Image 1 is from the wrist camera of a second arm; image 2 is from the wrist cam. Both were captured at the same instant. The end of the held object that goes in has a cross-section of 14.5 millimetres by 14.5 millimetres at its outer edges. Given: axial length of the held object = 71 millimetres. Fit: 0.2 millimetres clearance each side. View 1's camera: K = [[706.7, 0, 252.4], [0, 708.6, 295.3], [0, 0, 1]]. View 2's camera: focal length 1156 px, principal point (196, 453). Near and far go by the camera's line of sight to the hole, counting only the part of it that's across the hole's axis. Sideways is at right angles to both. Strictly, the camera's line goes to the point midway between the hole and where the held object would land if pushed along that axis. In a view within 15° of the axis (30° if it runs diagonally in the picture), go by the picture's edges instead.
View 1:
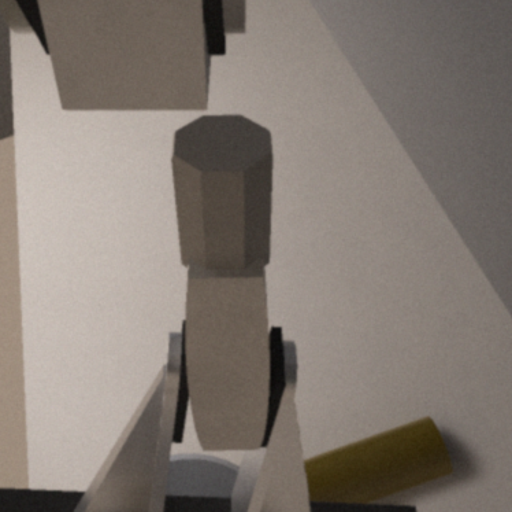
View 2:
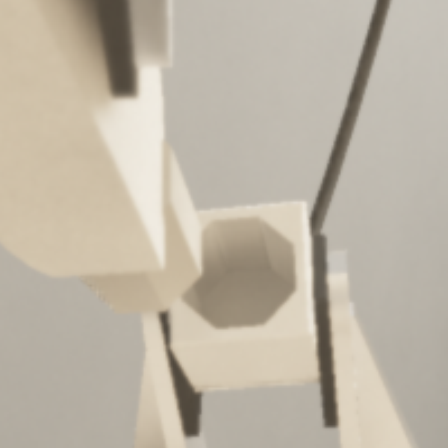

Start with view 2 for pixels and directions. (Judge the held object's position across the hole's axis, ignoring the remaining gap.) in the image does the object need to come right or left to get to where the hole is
right

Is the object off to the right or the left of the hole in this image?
The left
